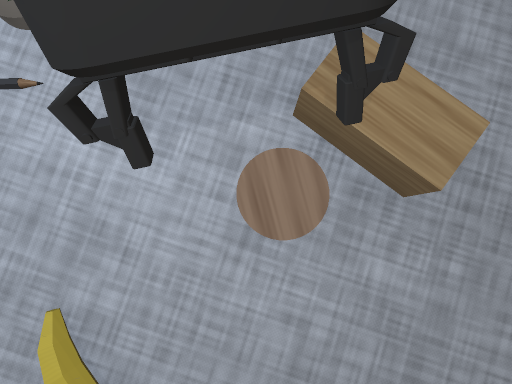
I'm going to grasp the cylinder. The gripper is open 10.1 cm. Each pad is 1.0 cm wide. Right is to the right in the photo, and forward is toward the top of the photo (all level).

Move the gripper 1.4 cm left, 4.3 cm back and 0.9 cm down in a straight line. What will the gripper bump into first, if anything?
The cylinder
